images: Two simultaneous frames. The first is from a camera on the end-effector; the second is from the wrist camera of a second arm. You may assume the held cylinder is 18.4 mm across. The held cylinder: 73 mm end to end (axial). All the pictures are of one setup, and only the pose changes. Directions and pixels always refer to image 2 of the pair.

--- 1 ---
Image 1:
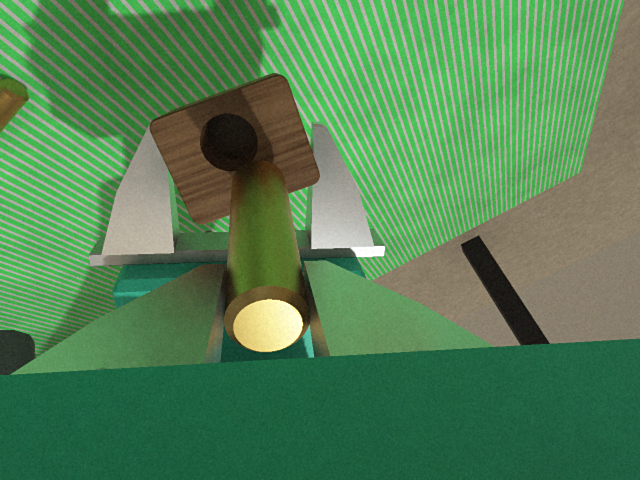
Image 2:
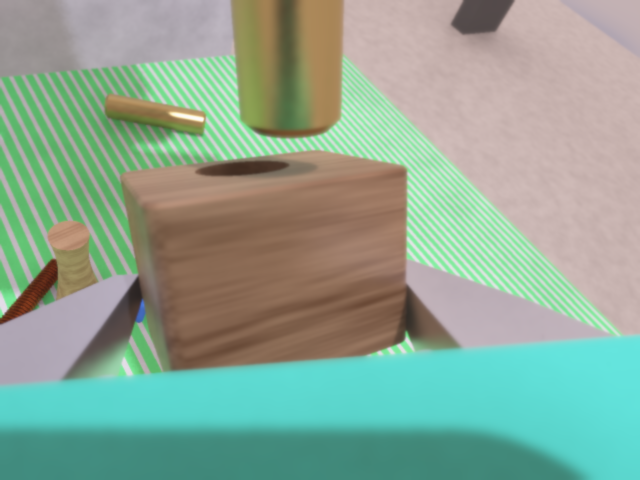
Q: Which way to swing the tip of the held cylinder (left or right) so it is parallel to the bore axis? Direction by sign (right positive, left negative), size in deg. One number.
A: 2
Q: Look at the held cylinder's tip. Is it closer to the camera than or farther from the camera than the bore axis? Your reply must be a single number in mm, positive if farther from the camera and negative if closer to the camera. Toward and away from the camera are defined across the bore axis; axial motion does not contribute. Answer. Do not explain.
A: -12.2
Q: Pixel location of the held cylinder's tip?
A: (291, 127)
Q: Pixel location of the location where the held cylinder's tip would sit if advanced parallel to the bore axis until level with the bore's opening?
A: (294, 173)
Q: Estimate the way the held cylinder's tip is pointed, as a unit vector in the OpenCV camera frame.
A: [0.00, 0.88, 0.48]

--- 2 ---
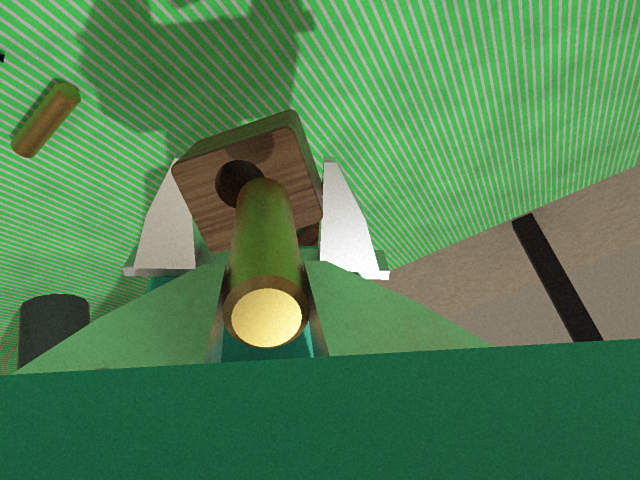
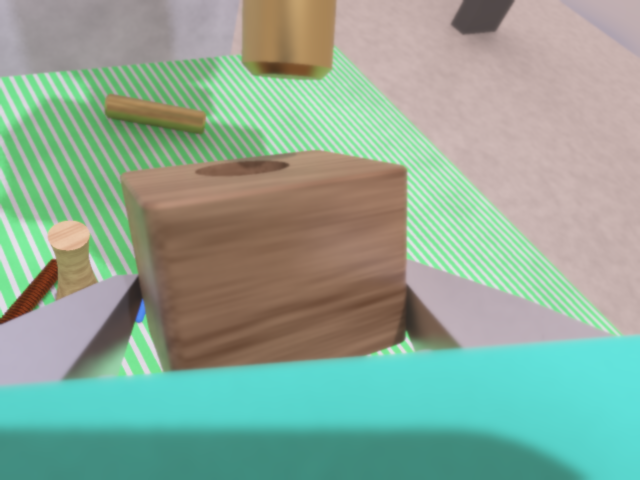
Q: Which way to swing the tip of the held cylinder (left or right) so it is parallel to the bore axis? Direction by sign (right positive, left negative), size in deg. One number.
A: 7
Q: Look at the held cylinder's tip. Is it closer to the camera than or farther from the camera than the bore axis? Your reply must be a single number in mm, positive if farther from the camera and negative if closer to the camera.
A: 0.6
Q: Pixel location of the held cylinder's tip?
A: (286, 77)
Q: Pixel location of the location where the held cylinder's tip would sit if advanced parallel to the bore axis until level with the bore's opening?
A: (292, 163)
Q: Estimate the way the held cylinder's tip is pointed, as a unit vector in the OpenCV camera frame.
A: [-0.06, 0.96, 0.28]

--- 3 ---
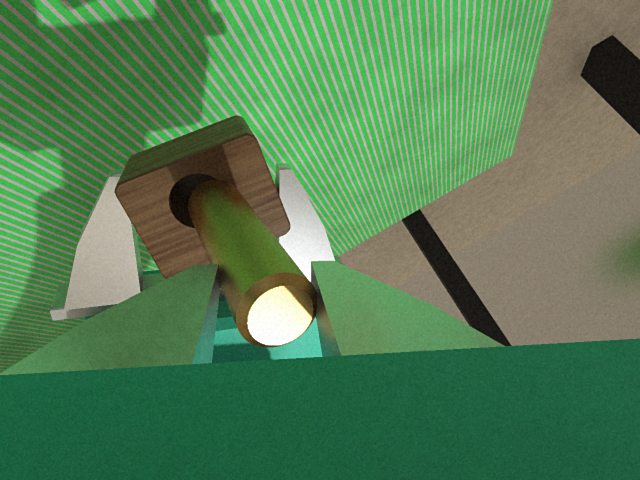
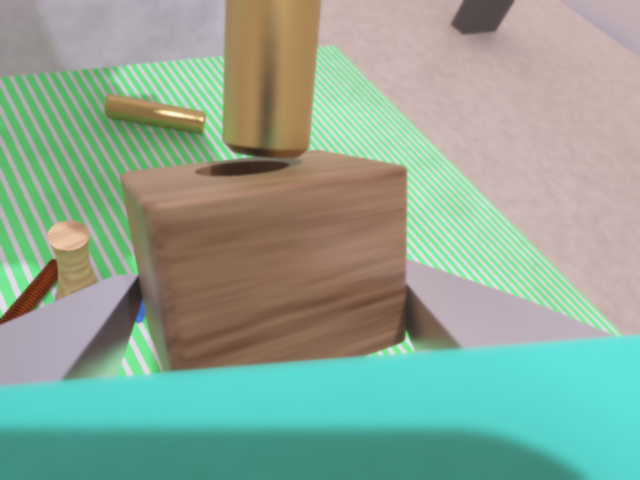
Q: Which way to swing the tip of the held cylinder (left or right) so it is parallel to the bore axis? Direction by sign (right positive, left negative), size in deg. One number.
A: 8
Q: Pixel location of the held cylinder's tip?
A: (266, 153)
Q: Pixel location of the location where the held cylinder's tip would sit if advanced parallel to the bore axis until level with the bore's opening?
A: (267, 166)
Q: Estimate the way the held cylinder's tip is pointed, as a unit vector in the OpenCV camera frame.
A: [-0.09, 0.95, 0.29]

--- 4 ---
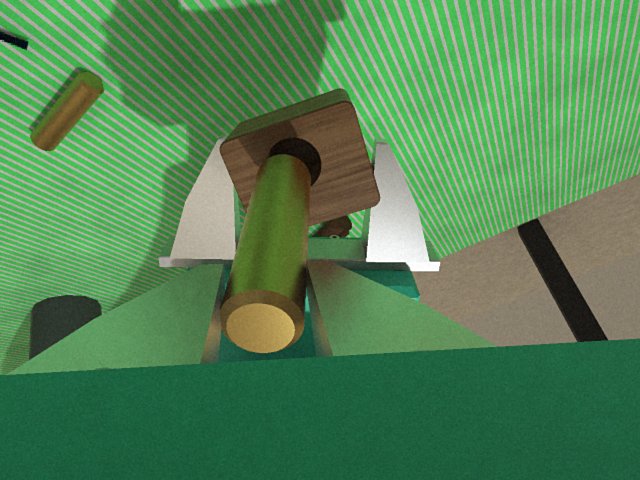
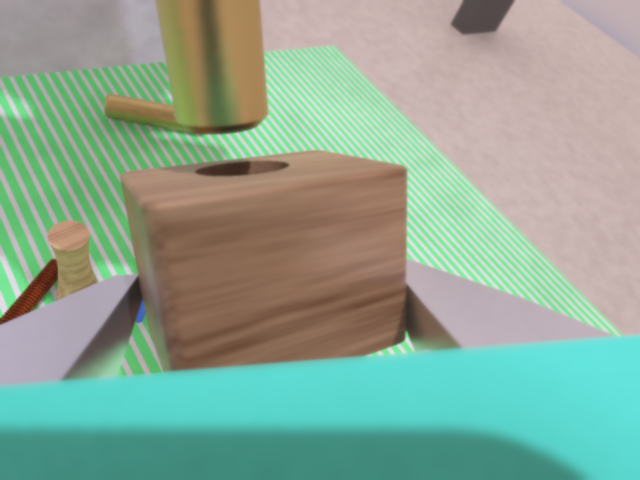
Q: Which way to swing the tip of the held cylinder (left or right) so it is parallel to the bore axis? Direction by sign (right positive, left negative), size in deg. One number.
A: -1
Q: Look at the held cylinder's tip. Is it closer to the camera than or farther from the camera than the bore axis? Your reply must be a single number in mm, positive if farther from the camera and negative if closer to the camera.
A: -1.6
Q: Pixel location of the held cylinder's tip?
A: (224, 125)
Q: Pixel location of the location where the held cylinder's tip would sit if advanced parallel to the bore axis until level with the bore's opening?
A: (229, 170)
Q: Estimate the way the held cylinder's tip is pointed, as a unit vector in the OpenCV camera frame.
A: [0.03, 0.89, 0.46]

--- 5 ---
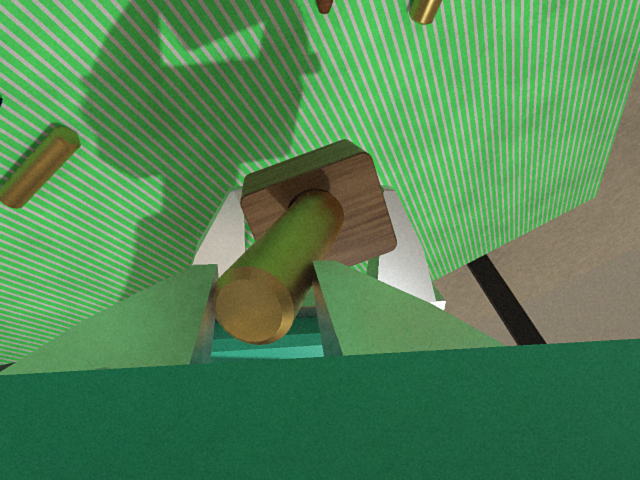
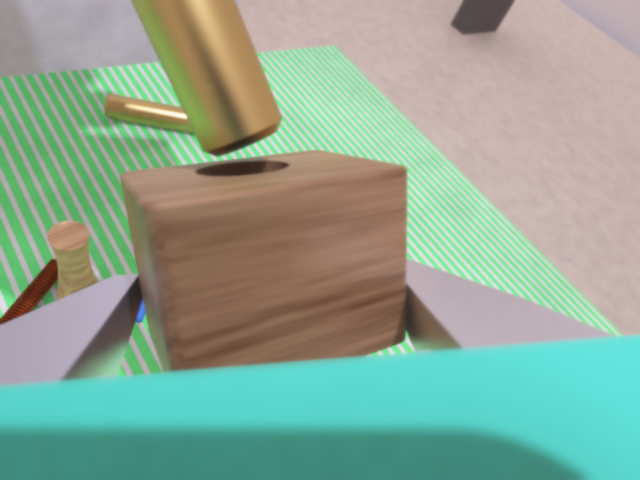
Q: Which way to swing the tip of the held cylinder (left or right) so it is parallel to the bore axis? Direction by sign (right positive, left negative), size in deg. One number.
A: -18
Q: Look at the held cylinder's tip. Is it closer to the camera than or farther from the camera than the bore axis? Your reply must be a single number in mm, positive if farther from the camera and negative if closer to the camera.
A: 1.7
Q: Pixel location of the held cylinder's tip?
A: (246, 143)
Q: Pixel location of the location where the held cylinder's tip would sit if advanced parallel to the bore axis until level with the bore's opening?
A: (249, 166)
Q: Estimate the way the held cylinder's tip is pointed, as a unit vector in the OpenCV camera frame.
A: [0.36, 0.87, 0.34]
